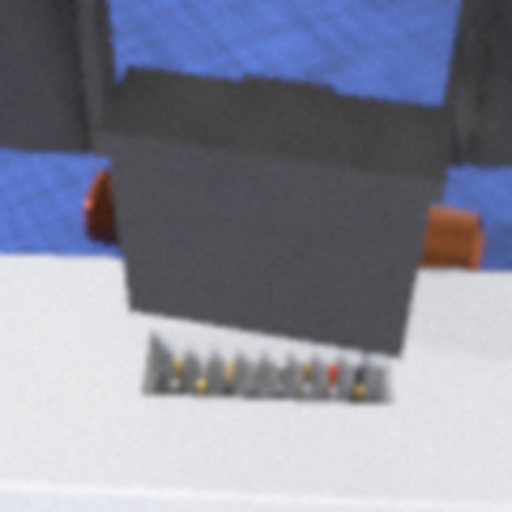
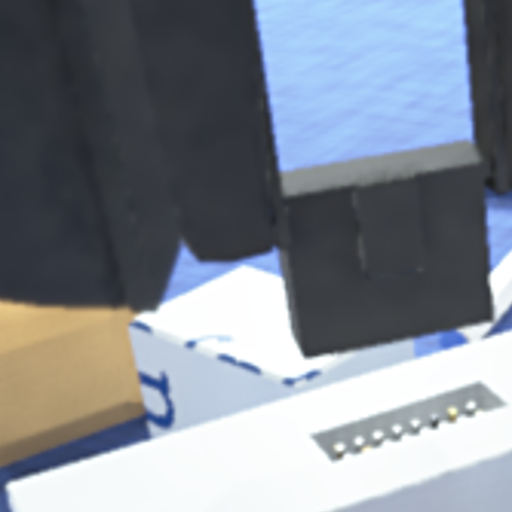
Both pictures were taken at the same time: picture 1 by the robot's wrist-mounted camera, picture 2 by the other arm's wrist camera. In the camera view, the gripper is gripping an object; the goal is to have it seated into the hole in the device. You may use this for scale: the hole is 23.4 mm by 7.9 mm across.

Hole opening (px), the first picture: [268, 365]
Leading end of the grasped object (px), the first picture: [270, 303]
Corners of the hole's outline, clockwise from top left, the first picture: [149, 327], [389, 337], [395, 406], [139, 395]
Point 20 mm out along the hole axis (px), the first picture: [272, 216]
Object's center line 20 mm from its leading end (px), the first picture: [276, 123]
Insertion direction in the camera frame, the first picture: [0.00, 0.73, 0.69]
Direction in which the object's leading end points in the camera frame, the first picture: [0.00, 0.73, 0.69]
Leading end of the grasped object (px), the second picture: [392, 329]
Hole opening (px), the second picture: [409, 419]
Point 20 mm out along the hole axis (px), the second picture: [392, 269]
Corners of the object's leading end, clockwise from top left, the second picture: [289, 336], [476, 298], [495, 323], [303, 363]
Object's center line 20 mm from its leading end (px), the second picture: [374, 170]
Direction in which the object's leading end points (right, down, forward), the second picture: [0.05, 0.88, 0.47]
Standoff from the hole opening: 11 mm
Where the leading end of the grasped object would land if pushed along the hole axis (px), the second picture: [402, 413]
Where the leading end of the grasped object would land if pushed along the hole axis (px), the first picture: [268, 382]
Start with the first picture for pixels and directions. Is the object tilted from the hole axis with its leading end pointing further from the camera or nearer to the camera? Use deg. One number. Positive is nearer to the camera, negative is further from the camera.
0.0
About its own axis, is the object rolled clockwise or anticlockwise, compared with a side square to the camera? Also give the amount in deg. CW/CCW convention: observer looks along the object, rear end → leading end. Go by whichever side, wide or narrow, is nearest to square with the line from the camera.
Clockwise, 9.7°
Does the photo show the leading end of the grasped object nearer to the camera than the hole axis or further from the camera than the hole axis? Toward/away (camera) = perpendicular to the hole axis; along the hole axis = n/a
Nearer
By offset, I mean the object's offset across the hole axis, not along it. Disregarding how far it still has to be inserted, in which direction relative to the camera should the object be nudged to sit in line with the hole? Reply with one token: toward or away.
away
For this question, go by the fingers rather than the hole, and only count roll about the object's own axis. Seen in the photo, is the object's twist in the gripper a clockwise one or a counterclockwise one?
It's a clockwise twist.
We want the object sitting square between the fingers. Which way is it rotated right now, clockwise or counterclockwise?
Right now it's rotated clockwise, by 9.5°.
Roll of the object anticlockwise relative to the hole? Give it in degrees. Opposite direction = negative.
-9.5
